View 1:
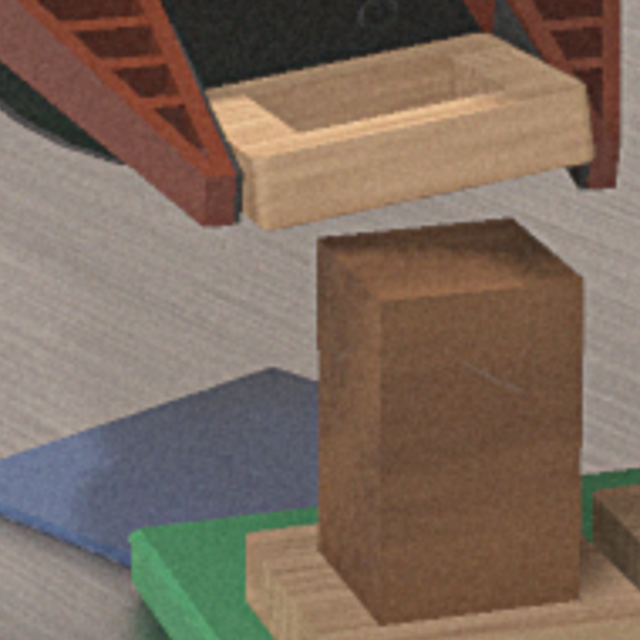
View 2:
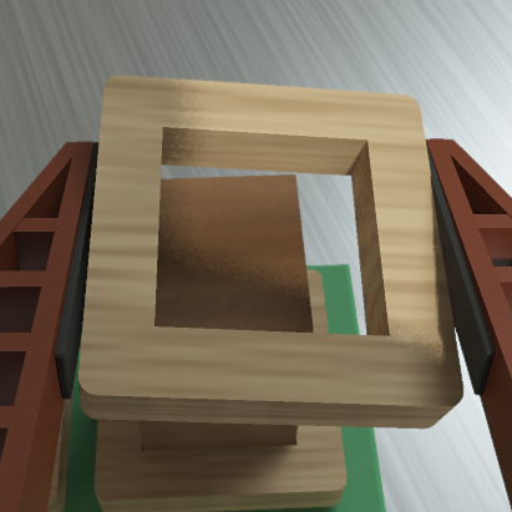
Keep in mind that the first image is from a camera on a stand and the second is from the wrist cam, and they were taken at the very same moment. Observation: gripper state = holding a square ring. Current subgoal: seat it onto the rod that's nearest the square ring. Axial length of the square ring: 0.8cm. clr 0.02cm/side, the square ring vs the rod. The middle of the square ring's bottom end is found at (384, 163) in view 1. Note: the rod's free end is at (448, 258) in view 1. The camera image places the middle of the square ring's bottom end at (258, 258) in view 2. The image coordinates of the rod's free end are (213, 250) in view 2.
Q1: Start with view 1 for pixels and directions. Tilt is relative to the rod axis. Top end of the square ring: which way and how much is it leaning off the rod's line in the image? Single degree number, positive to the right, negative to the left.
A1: -8°
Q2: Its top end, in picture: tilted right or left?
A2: left
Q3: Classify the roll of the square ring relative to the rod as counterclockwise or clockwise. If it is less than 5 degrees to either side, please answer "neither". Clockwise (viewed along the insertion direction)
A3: neither
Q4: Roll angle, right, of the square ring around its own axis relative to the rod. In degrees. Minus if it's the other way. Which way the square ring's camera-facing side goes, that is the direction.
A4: -2
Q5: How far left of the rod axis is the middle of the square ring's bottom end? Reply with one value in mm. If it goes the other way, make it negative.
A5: 6.8
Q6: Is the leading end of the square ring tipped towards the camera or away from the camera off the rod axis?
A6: towards
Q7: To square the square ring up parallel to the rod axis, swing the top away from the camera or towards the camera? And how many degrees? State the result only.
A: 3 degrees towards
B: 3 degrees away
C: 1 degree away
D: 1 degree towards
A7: A
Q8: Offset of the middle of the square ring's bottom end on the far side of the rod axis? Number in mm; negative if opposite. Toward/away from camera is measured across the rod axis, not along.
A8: 4.9
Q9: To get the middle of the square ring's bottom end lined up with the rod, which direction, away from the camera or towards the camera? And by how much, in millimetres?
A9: 4.9 mm towards
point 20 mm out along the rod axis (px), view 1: (449, 75)
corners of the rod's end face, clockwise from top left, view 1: (316, 237), (511, 217), (584, 279), (381, 301)
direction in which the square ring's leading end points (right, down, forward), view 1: [0.16, 0.94, 0.29]
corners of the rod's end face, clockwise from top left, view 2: (125, 180), (295, 174), (313, 329), (119, 336)
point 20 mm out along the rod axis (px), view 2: (211, 148)
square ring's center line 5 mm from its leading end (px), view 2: (265, 237)
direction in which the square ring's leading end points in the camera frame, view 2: [-0.12, 0.55, 0.83]
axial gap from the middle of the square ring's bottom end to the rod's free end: 8.9 mm
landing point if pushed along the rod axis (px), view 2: (256, 298)
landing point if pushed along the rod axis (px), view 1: (384, 243)
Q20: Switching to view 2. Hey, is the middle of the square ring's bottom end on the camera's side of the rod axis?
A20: yes
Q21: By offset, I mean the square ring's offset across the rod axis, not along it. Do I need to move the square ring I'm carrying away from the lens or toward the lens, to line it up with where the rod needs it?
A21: I need to move it away from the lens.
